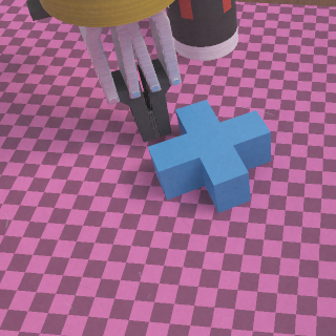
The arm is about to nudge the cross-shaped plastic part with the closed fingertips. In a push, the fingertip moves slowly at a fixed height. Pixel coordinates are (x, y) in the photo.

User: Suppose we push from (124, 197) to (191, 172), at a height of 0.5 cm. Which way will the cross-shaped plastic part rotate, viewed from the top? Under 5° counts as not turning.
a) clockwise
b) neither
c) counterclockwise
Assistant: b
